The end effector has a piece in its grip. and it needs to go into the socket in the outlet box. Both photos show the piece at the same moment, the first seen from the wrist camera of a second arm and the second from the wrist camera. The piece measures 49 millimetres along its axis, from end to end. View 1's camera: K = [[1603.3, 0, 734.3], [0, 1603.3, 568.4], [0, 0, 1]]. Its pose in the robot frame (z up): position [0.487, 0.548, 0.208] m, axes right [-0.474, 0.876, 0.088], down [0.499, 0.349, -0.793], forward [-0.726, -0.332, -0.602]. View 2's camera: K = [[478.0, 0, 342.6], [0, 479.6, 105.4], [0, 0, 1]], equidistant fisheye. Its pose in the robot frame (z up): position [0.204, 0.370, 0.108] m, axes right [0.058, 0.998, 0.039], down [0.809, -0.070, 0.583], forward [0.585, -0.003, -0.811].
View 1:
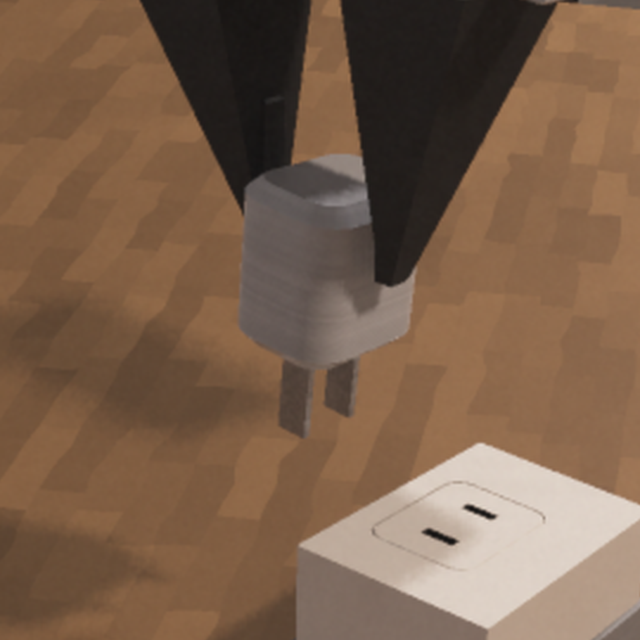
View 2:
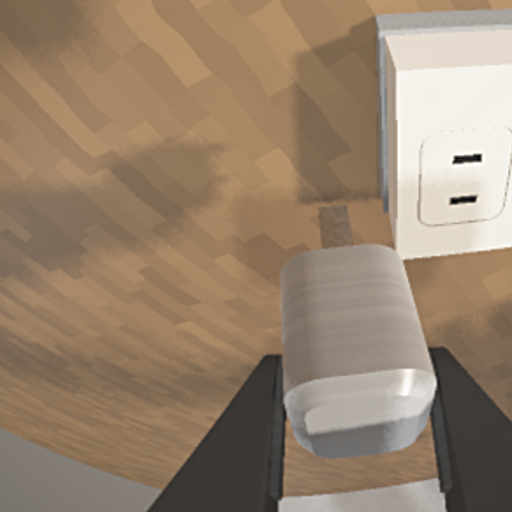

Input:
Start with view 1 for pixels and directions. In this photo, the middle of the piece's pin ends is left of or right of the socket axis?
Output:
left

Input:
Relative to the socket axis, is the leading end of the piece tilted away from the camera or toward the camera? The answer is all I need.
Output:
away

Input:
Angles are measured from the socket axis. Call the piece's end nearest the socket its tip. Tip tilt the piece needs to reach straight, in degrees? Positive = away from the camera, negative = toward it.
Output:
-3°

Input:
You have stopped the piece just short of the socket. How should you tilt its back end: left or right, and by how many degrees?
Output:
Left, 4°

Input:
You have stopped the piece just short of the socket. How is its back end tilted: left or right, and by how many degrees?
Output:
Right, 4°

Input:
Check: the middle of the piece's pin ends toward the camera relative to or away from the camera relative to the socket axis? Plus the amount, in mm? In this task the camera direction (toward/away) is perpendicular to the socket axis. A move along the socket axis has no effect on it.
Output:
17.8 mm away

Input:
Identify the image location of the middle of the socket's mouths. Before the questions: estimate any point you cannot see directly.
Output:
x=460, y=524

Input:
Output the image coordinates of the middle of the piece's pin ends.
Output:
x=316, y=422

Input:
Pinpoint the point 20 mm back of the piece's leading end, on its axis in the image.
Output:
x=324, y=328

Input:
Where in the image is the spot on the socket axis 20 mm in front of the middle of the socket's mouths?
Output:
x=467, y=429

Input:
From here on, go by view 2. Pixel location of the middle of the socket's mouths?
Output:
x=465, y=180

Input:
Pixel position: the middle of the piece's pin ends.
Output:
x=333, y=228

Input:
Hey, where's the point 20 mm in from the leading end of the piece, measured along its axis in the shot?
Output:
x=343, y=296

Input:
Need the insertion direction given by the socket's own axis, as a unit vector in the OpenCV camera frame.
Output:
[-0.03, -0.47, 0.88]

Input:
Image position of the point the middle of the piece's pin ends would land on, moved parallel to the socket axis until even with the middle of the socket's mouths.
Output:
x=333, y=198

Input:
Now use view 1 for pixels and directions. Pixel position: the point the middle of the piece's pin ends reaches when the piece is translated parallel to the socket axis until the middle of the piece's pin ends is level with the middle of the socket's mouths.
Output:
x=315, y=471
